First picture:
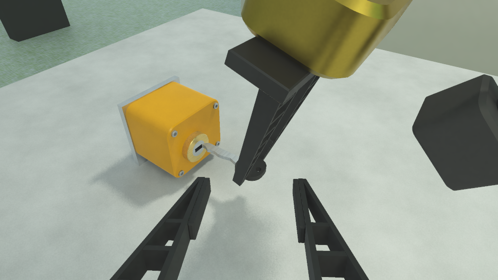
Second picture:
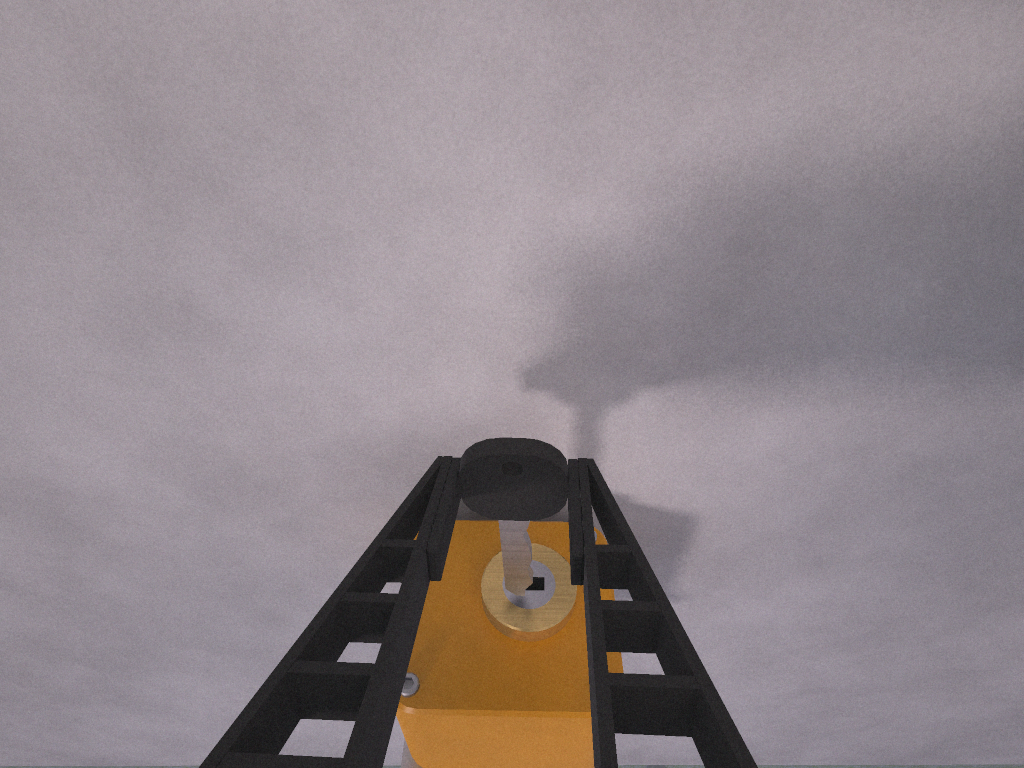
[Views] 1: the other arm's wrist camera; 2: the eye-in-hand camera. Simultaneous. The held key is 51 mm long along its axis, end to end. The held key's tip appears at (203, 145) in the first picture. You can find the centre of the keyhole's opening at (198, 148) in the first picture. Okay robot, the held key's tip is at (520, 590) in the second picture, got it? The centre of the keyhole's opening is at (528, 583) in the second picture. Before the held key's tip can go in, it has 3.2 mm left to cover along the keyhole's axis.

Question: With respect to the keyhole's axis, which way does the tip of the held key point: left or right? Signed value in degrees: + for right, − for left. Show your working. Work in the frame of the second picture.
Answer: Tip at (520, 590)
50 mm back along its center line: (511, 450)
If it were straight, that would be at (524, 448)
The difference has a component of 12.8 px left
At about 5.73 px/mm, that's 12.8 / 5.73 = 2.2 mm
Its tail end leans asin(2.2 / 50) = 3° that way, so its tip points right
Answer: 3

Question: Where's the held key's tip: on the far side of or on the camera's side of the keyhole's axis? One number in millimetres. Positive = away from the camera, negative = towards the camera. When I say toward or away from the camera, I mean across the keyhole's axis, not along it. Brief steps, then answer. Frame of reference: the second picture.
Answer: The second picture: tip at (520, 590), keyhole at (528, 583)
The first picture: tip at (203, 145), keyhole at (198, 148)
Let g be the gap along the axis, d the offset away from the second picture's camera, and s the offset to the right in the second picture
s ≈ -1.8 mm
In the second picture it looks -1.5 mm out along the axis: 0.48 g + 0.88 d + 0.01 s = -1.5
In the first picture it looks 1.9 mm out along the axis: 0.84 g + 0.42 d - 0.35 s = 1.9
Solving: g = 3.2 mm, d = -3.4 mm
Answer: -3.4

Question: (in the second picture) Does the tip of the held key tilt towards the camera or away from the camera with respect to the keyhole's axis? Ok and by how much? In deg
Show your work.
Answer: Tip at (520, 590)
50 mm back along its center line: (511, 450)
If it were straight, that would be at (524, 448)
The difference has a component of 1.8 px towards the camera
At about 4.36 px/mm, that's 1.8 / 4.36 = 0.4 mm
Its tail end leans asin(0.4 / 50) = 0° that way
Answer: 0°

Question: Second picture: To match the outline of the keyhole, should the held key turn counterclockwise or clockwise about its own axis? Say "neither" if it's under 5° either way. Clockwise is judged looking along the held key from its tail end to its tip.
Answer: neither
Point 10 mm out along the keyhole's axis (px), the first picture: (208, 153)
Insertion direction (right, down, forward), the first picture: [-0.82, -0.39, 0.42]
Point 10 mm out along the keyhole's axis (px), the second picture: (529, 561)
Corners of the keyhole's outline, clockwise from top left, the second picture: (513, 576), (544, 577), (544, 590), (513, 590)
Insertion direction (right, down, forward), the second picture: [0.00, 0.73, 0.68]
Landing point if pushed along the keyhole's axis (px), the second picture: (520, 596)
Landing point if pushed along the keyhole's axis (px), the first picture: (200, 143)
